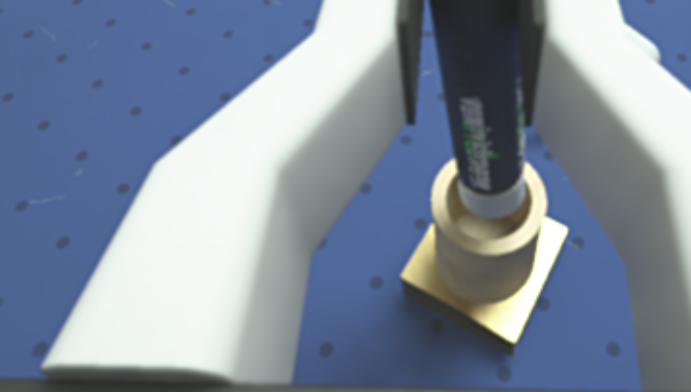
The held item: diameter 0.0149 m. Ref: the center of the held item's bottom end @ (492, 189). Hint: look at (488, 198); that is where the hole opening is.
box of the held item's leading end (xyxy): [464, 164, 521, 216]
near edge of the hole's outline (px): (486, 240)
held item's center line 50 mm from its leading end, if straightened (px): (501, 45)
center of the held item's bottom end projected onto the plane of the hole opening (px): (491, 205)
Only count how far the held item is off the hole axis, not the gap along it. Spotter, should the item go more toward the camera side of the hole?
No
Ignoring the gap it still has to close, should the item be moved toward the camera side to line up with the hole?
No
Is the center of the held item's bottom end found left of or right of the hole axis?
right
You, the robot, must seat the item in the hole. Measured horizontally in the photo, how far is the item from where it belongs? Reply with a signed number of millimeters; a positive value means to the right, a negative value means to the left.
+0.7 mm
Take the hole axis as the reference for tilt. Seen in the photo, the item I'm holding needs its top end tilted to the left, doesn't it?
No
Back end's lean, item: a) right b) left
b
